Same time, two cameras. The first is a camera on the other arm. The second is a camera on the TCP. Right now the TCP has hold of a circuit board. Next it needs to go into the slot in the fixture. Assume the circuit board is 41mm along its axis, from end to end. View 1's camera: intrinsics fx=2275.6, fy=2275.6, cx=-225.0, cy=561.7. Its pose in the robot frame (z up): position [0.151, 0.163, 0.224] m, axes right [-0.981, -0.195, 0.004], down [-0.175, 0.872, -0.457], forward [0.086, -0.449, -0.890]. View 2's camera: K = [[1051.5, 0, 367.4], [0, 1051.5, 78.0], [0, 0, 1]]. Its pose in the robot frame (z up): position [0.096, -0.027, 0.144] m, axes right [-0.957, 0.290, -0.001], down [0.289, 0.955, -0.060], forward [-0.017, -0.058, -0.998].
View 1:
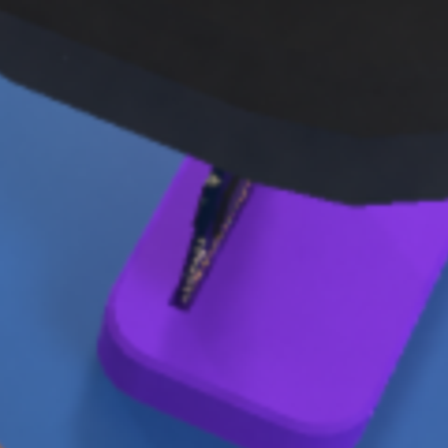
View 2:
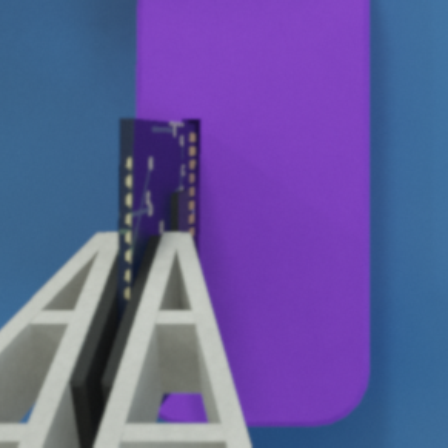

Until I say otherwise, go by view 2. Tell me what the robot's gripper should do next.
It's lined up and straight, so push it straight in.
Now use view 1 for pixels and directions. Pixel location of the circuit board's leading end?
(236, 196)
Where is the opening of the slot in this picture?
(235, 202)
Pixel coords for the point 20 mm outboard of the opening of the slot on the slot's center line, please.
(265, 103)
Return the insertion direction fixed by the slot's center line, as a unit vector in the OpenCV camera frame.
[0.00, 0.46, 0.89]
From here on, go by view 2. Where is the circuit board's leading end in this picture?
(188, 244)
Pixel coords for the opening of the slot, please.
(190, 241)
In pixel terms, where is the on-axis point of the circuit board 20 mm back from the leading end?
(162, 259)
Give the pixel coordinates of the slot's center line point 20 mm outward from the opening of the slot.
(164, 256)
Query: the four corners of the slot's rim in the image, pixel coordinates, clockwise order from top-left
(182, 118), (200, 118), (198, 366), (179, 366)
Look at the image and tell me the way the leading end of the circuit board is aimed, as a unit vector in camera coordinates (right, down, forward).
[0.00, 0.06, 1.00]
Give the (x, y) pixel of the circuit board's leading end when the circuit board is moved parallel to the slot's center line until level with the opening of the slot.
(190, 243)
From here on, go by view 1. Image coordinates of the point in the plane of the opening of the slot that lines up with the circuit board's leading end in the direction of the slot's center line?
(234, 203)
